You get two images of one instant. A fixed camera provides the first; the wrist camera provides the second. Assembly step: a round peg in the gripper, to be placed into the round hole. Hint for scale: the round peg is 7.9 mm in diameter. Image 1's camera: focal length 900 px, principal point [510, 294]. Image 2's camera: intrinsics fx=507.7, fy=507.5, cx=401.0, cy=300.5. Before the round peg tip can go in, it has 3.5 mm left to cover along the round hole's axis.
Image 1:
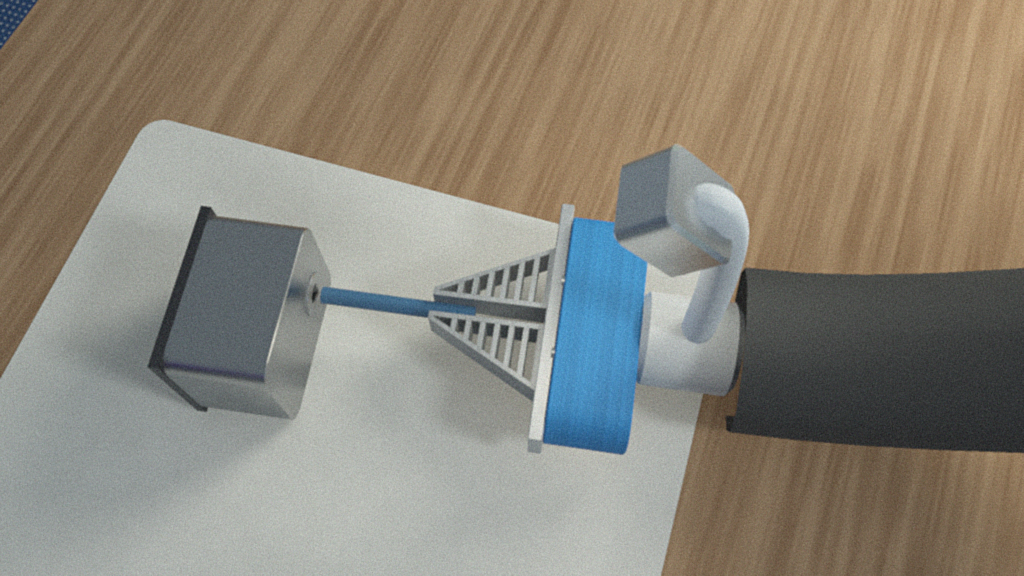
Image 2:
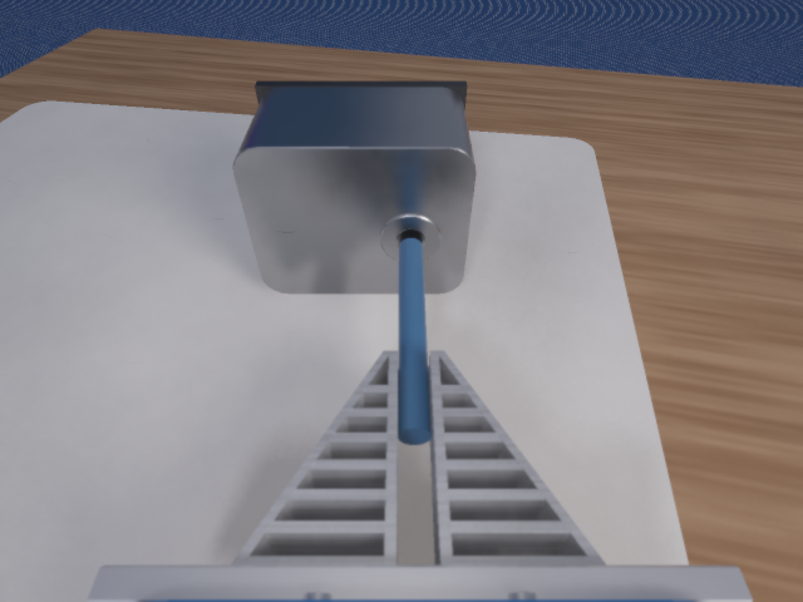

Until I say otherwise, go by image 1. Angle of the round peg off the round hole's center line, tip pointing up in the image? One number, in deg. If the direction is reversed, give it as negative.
0
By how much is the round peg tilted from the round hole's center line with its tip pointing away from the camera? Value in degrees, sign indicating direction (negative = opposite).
0
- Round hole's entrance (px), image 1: [315, 293]
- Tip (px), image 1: [322, 294]
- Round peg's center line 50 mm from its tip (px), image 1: [431, 309]
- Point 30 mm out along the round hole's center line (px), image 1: [380, 302]
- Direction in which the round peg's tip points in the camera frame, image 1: [-0.99, -0.13, 0.07]
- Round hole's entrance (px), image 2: [410, 240]
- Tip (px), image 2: [410, 247]
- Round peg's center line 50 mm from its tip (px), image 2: [413, 370]
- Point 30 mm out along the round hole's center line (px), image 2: [411, 305]
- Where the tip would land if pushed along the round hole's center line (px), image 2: [410, 240]
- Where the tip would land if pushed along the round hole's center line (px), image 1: [315, 293]
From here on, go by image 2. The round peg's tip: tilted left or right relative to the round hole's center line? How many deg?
0°
